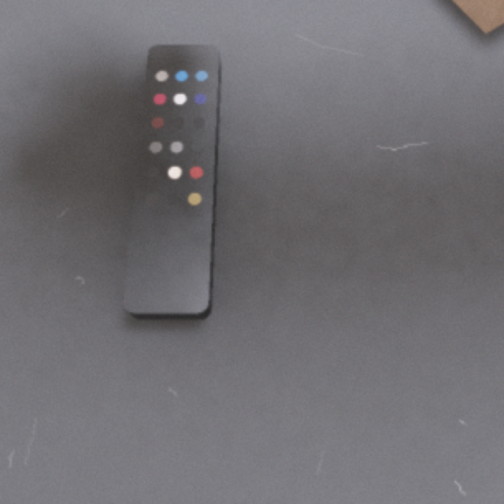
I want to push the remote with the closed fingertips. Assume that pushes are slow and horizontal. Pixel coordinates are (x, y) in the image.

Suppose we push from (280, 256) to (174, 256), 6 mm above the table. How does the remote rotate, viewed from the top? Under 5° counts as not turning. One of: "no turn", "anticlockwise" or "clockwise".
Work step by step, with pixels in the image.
In the image, it goes mostly left.
The center of mass is at (177, 172).
The push's line passes below the center of mass.
Pushing left, below the center of mass, turns it clockwise.
Answer: clockwise
